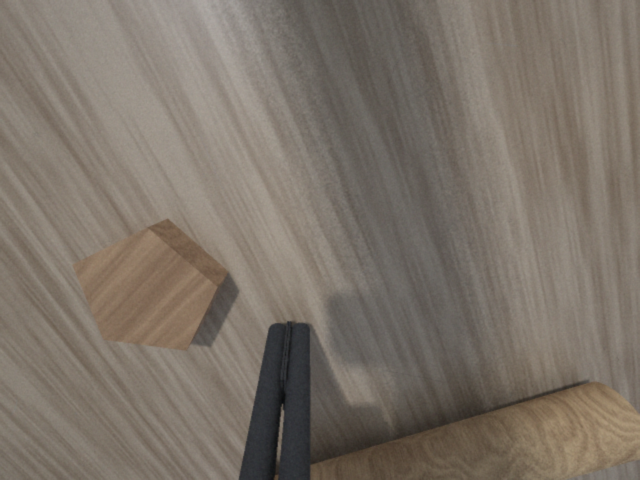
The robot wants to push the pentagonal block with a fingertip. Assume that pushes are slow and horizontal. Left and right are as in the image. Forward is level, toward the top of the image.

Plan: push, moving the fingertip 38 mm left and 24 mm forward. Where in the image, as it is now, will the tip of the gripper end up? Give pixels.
(194, 286)

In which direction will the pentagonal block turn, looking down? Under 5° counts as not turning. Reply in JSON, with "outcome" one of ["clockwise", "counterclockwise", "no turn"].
{"outcome": "counterclockwise"}

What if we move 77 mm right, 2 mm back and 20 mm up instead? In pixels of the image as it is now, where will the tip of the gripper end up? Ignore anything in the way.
(494, 368)

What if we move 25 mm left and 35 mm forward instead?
(223, 259)
